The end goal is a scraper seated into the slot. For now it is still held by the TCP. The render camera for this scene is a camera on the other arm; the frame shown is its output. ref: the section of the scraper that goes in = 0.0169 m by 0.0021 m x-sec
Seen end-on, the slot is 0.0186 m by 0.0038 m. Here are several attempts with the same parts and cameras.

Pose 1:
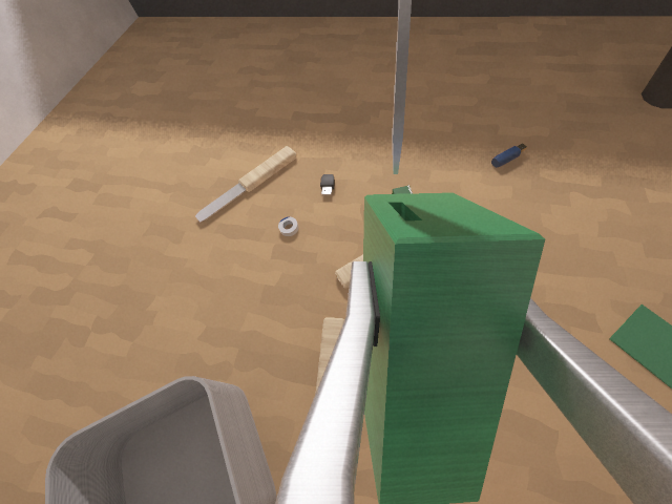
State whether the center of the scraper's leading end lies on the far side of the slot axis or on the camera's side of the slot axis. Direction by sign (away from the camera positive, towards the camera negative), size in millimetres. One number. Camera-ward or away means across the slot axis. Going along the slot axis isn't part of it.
+3.9
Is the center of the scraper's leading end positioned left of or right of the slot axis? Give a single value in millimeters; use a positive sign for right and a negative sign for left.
-2.6
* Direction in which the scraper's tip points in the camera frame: [0.01, 0.93, 0.38]
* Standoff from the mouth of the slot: 8.8 mm

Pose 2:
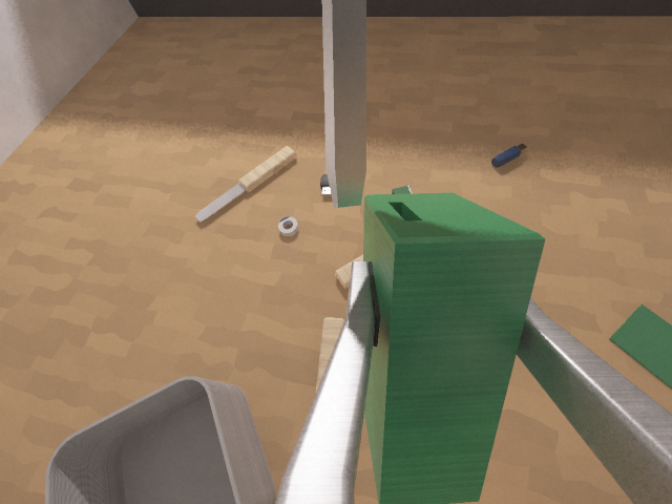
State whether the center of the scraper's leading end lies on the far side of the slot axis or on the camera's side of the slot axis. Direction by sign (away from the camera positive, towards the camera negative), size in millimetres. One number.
-3.1
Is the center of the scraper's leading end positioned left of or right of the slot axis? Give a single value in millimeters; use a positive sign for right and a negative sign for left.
-13.1
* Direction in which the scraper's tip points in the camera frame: [0.02, 0.98, 0.20]
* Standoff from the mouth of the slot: 1.5 mm

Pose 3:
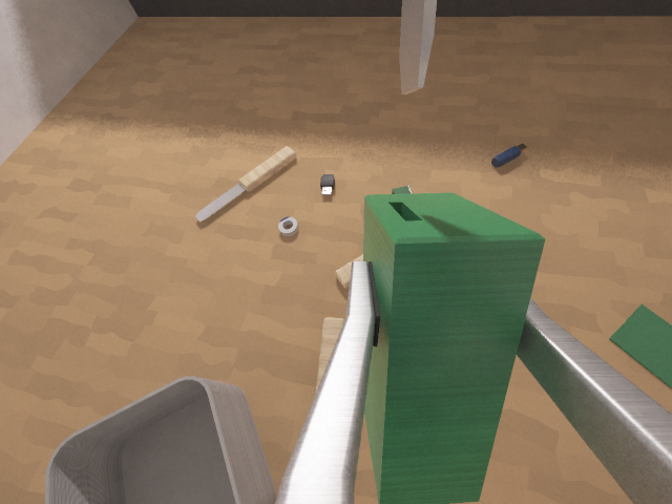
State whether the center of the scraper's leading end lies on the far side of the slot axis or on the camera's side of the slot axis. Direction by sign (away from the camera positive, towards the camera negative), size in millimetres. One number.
0.0
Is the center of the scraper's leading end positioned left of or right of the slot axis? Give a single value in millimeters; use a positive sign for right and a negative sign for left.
0.0
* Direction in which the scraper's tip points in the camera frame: [0.01, 0.93, 0.38]
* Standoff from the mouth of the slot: 25.6 mm

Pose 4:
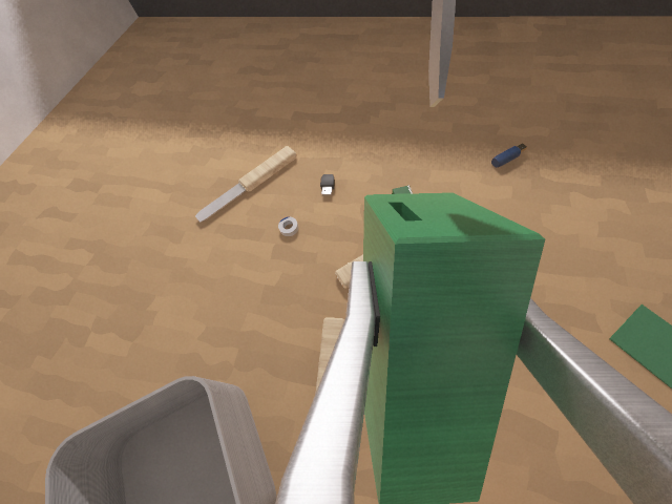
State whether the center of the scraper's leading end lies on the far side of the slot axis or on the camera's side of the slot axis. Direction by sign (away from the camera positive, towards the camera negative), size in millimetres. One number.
+1.4
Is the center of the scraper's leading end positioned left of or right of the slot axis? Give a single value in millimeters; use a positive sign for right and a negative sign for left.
+5.3
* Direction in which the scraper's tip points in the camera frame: [0.03, 0.95, 0.31]
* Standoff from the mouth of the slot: 23.4 mm

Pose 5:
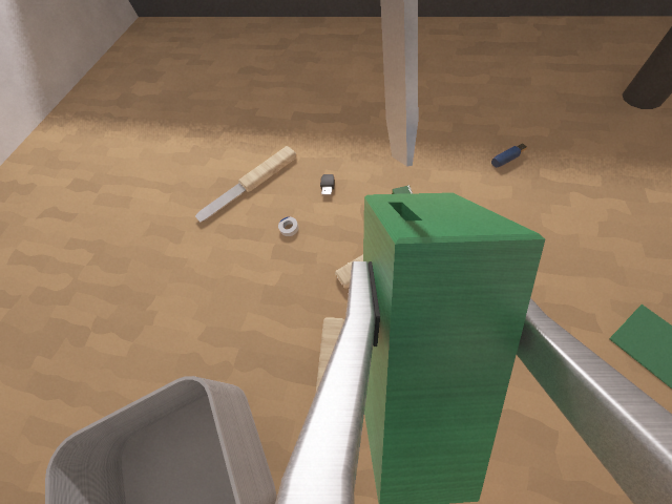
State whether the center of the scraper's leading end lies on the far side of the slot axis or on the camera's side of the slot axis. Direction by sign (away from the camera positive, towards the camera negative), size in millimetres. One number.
-5.3
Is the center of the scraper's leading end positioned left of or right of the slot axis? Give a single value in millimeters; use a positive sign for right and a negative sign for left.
-1.2
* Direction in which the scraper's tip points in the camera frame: [0.12, 0.89, 0.44]
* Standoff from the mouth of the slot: 12.0 mm

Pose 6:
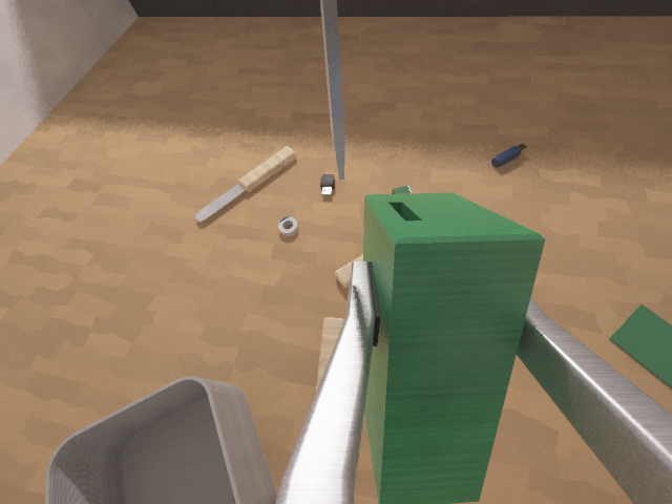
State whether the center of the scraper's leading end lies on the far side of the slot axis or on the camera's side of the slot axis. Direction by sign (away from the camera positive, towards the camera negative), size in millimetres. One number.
-2.4
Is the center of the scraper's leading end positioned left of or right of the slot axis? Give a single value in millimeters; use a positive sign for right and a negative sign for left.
-15.2
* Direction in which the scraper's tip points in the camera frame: [0.07, 0.83, 0.55]
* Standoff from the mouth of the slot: 9.7 mm

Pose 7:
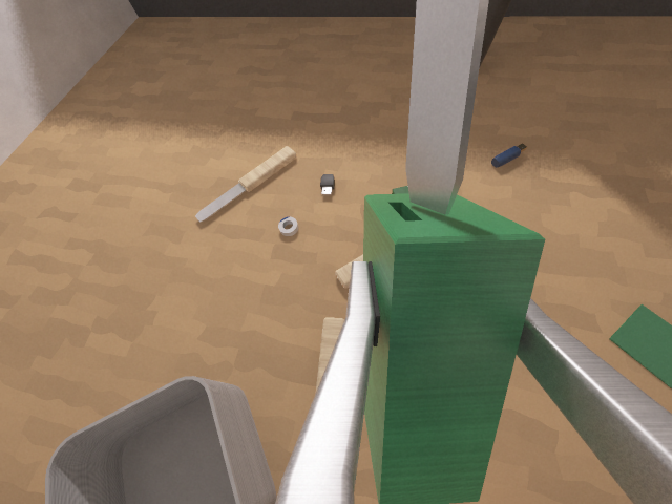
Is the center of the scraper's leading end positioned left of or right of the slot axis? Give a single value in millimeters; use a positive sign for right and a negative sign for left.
+5.8
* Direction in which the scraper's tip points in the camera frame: [0.02, 0.91, 0.42]
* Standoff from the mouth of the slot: 0.8 mm
